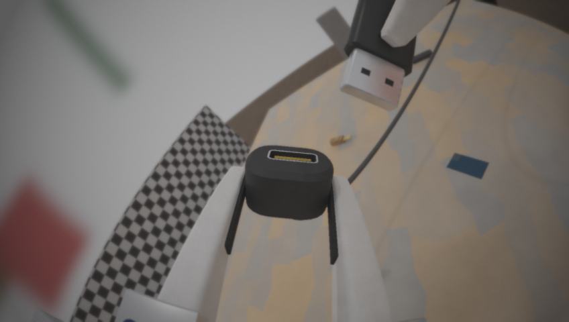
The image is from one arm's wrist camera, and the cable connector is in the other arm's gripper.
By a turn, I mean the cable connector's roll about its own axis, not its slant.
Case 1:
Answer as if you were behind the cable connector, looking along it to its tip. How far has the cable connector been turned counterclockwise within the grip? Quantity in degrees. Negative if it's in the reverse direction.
-4
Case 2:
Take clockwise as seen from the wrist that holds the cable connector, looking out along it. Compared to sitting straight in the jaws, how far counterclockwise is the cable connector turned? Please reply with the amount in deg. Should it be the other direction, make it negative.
-4
